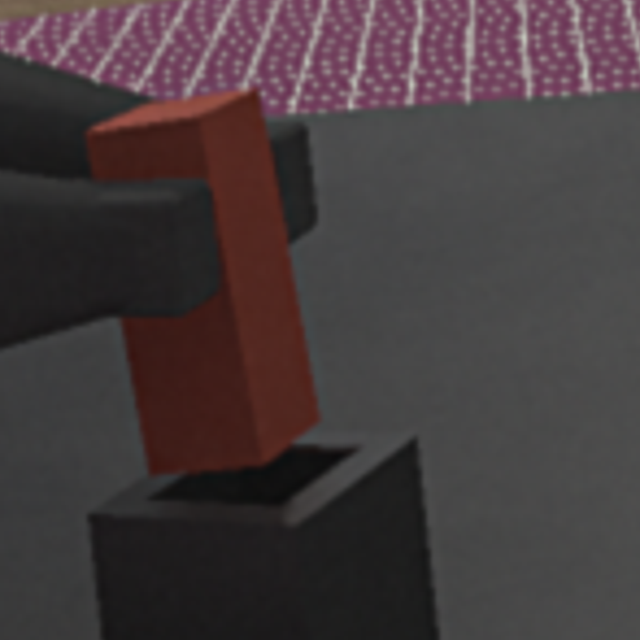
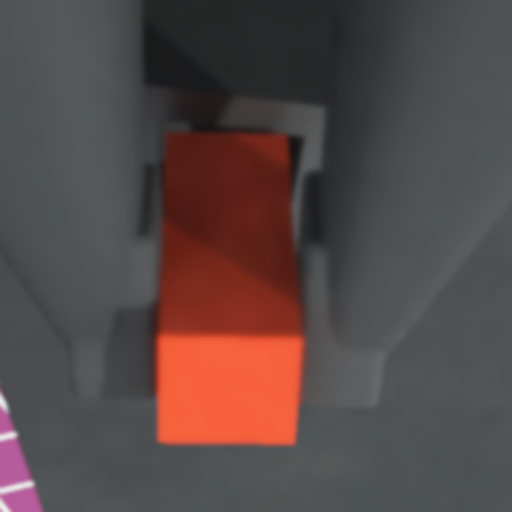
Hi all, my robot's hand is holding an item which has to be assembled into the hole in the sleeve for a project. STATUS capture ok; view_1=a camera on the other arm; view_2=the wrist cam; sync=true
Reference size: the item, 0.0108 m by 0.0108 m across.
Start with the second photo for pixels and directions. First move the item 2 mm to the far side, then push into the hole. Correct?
Not yet. Tilt the item's rear end 6° to the far side, pivoting on its tip. Turn it 5° clockwise, as seen from its rear end. Then make that move, and slide it straight in.
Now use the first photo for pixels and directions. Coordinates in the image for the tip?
(236, 448)
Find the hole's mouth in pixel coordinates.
(256, 472)
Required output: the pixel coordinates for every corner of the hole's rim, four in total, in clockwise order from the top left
(153, 497), (234, 443), (356, 448), (279, 504)
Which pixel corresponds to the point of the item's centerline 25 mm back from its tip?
(181, 154)
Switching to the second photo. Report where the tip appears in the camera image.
(225, 184)
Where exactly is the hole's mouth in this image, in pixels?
(224, 185)
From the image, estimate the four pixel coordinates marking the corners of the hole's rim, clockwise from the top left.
(164, 123), (299, 139), (280, 242), (153, 227)
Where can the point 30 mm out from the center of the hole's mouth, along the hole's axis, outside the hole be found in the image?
(215, 423)
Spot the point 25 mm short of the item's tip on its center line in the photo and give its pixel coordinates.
(228, 359)
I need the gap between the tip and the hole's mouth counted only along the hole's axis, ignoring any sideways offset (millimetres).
2 mm
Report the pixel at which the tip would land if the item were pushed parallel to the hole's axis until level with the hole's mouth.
(225, 170)
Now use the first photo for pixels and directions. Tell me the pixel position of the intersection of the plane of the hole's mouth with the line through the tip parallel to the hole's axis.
(238, 472)
